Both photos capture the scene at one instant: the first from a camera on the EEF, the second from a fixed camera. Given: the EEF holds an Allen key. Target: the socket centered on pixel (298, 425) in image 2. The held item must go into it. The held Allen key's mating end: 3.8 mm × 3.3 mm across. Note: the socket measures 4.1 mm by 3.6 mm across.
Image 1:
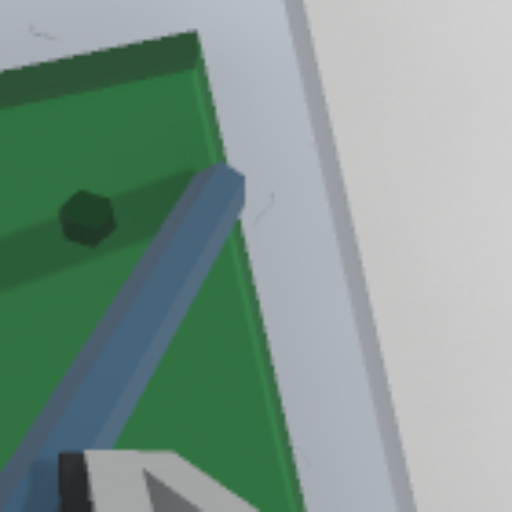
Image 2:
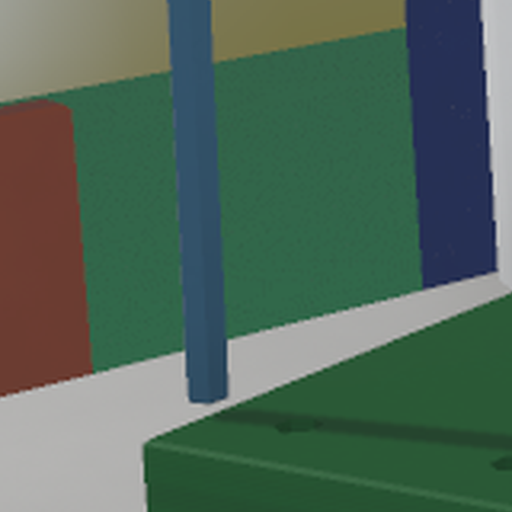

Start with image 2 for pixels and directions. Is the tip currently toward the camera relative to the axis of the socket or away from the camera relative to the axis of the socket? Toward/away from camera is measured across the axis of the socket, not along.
Away

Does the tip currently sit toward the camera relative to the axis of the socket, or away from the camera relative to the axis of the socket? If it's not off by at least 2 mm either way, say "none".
Away

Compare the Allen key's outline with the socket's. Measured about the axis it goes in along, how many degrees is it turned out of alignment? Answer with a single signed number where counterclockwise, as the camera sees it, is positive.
-13.3 degrees

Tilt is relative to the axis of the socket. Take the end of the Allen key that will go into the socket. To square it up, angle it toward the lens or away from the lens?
Toward the lens

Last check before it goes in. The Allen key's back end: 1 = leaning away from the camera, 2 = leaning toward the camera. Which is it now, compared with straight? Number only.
2

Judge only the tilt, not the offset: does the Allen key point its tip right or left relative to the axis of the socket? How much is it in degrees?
1.4° left

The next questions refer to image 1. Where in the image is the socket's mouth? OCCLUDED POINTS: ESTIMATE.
(87, 218)

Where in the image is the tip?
(220, 188)

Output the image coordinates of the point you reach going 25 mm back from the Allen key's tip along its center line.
(168, 275)

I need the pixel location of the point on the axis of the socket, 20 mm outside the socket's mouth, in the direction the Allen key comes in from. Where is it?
(73, 307)

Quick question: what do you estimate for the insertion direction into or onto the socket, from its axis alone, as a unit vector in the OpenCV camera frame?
[0.09, -0.15, 0.98]

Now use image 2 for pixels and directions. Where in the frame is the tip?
(208, 396)

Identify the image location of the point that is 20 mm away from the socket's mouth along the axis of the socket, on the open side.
(281, 184)

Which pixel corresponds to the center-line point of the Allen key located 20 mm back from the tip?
(196, 167)

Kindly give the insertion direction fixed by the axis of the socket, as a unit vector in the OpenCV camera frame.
[0.04, 0.99, 0.15]

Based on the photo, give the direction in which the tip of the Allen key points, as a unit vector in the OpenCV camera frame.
[-0.01, 0.96, 0.27]

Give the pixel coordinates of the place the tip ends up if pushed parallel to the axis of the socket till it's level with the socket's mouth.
(209, 413)

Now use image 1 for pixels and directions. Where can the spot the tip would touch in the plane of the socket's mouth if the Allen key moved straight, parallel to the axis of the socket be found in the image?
(220, 183)

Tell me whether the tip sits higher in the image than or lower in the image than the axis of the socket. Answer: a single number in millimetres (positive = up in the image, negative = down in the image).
2.6

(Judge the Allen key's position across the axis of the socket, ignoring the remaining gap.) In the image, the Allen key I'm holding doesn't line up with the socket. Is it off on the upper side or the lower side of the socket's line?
upper
